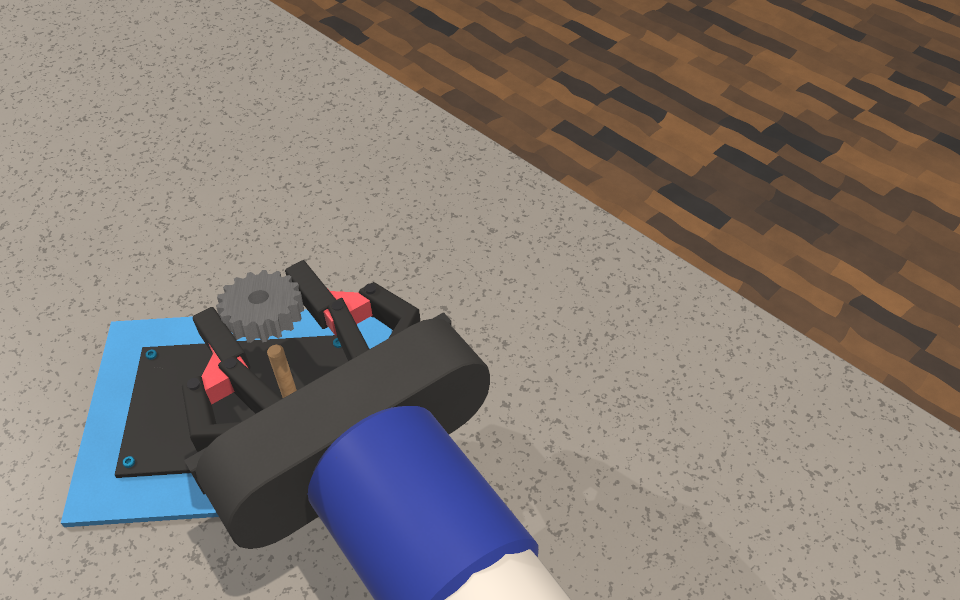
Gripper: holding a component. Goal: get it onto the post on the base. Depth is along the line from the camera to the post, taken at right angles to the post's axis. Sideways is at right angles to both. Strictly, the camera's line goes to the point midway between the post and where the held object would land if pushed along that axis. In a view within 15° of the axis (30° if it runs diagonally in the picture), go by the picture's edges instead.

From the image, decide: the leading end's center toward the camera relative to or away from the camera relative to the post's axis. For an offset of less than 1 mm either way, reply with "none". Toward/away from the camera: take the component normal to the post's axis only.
none

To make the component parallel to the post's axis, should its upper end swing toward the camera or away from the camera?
toward

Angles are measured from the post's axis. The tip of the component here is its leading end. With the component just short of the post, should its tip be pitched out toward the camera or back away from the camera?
Back away from the camera
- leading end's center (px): (262, 313)
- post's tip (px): (274, 349)
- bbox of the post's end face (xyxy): [268, 345, 280, 354]
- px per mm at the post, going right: 2.4
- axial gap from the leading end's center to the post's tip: 24.3 mm
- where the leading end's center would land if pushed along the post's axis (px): (274, 349)
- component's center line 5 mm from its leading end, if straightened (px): (260, 306)
